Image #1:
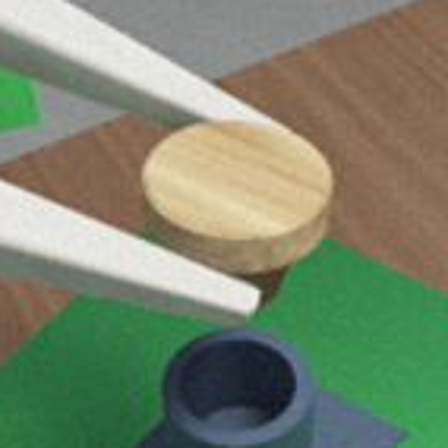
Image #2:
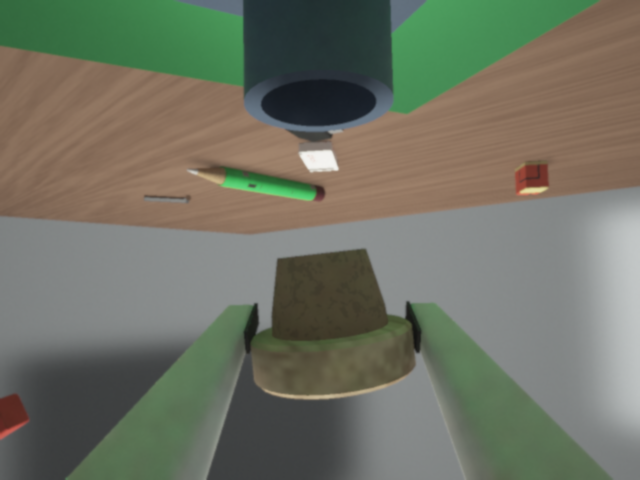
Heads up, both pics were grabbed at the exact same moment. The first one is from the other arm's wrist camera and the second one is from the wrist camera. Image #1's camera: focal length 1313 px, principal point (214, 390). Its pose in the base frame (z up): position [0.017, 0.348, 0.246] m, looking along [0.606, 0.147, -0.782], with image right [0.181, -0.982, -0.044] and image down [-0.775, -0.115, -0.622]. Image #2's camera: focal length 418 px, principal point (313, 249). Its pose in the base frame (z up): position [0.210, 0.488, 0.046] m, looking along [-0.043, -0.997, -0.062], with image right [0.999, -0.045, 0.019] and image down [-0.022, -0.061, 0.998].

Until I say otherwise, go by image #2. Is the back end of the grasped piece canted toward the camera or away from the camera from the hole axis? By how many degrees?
3.1° away
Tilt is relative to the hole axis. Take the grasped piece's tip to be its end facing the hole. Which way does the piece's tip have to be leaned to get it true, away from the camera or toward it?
Away
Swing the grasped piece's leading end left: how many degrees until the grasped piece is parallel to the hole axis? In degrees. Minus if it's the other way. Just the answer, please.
-5.4
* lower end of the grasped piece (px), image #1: (232, 279)
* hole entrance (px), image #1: (237, 384)
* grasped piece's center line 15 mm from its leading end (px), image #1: (234, 225)
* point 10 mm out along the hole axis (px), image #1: (236, 356)
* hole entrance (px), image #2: (318, 106)
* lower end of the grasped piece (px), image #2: (321, 253)
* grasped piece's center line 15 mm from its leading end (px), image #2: (328, 315)
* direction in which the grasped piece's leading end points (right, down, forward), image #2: [-0.11, -0.99, 0.01]
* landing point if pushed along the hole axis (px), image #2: (318, 106)
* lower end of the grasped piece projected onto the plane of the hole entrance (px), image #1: (237, 384)
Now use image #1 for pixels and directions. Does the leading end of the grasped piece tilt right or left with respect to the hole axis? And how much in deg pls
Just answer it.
4.3° left
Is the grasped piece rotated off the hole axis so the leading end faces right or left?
left
